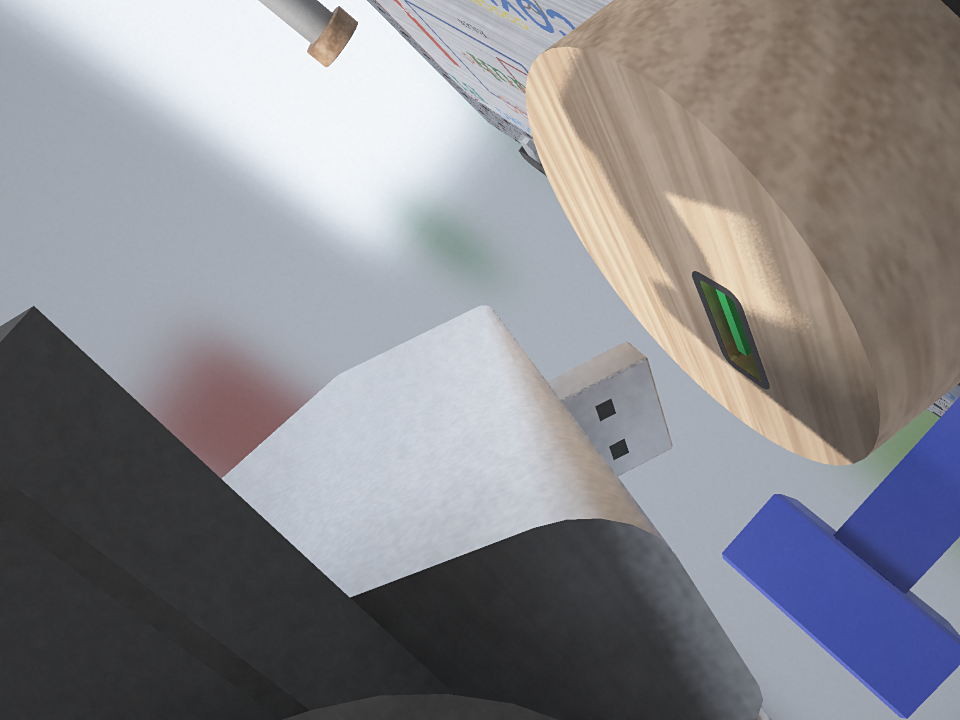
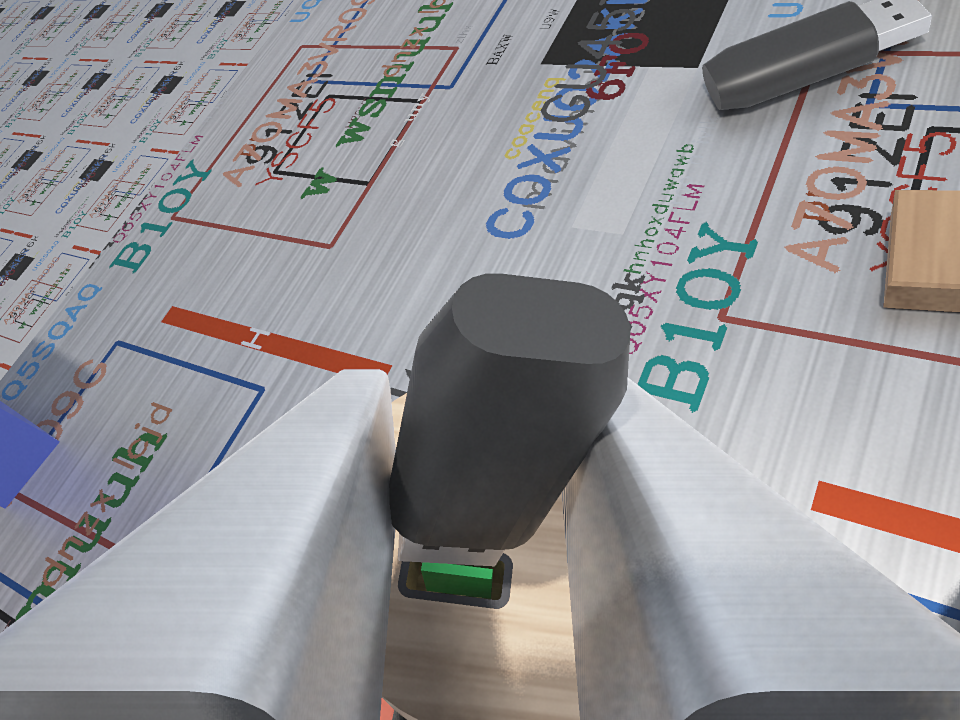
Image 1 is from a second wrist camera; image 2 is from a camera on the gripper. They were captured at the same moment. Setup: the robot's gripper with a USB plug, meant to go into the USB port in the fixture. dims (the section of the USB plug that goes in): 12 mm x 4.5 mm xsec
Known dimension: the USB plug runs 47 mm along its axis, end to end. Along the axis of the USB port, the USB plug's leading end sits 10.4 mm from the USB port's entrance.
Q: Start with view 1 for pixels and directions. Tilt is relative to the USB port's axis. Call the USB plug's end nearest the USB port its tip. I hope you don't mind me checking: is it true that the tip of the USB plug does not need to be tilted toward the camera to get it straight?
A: No
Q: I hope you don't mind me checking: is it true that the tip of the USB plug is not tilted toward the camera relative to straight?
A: Yes
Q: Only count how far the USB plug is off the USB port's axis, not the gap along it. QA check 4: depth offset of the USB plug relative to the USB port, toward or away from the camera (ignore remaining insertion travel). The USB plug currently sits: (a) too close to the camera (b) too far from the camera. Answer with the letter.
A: b
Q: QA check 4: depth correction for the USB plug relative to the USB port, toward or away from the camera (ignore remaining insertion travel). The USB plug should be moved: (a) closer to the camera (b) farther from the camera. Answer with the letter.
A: a
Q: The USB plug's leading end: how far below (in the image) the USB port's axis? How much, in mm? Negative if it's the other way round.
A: 0.0
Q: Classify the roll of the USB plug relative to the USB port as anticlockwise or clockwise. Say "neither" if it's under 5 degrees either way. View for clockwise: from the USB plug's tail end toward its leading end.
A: Anticlockwise
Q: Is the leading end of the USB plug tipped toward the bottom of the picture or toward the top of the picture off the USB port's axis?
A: Down
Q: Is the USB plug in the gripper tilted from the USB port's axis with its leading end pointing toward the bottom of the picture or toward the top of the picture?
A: Down
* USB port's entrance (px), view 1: (731, 331)
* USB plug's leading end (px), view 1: (651, 394)
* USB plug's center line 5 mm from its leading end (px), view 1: (608, 416)
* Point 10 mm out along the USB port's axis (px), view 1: (655, 390)
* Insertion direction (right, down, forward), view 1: [0.79, -0.61, 0.05]
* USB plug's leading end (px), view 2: (447, 546)
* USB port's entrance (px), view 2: (455, 574)
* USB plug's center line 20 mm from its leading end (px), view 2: (476, 476)
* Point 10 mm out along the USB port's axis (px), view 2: (452, 553)
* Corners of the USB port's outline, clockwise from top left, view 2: (412, 549), (505, 561), (500, 600), (405, 588)
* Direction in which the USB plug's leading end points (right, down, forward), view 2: [-0.18, 0.55, 0.81]
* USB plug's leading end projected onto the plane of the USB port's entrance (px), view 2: (450, 569)
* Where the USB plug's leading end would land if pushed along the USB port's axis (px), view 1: (729, 333)
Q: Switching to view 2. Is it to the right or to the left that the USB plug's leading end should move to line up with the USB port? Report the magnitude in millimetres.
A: 0.5 mm right
